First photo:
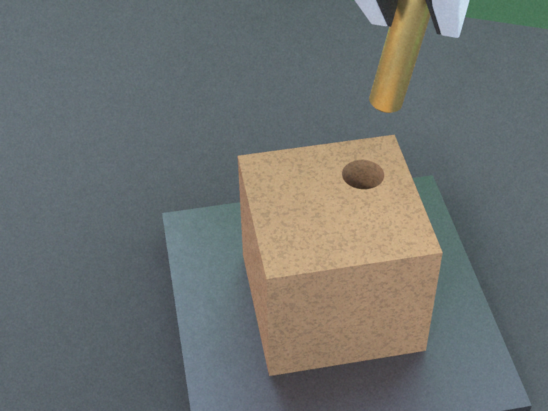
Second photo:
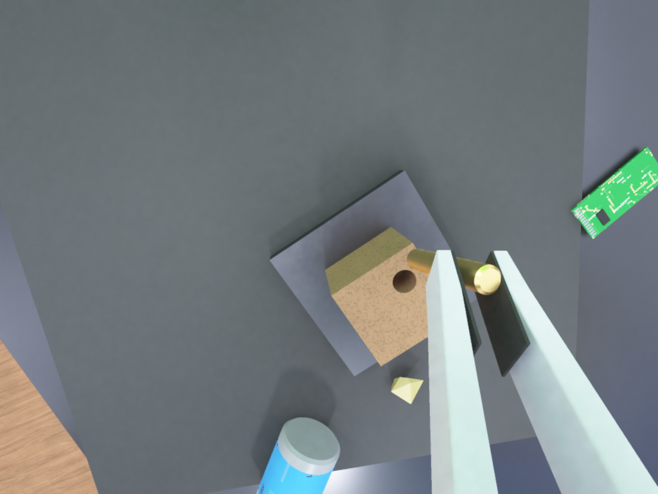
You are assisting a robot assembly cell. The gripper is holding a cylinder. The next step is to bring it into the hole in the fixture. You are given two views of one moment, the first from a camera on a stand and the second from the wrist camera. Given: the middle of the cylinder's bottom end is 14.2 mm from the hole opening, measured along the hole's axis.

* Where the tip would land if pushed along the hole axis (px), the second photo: [406, 251]
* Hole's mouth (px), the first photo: [363, 174]
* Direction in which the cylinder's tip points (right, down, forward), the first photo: [-0.16, 0.73, 0.66]
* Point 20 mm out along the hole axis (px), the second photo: [416, 295]
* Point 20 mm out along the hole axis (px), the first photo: [367, 122]
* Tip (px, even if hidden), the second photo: [415, 258]
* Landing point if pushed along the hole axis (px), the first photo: [381, 141]
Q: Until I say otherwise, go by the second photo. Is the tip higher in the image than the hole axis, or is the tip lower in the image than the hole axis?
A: Higher
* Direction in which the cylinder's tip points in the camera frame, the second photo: [-0.22, -0.10, 0.97]
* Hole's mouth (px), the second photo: [404, 281]
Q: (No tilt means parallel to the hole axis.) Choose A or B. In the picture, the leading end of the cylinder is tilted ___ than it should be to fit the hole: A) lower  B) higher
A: A
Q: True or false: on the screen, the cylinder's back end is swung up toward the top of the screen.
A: True
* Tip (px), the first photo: [384, 104]
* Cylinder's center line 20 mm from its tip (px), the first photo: [402, 46]
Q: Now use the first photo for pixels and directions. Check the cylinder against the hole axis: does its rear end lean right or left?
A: Right
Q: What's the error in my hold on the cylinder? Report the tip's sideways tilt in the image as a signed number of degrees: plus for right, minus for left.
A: -10°
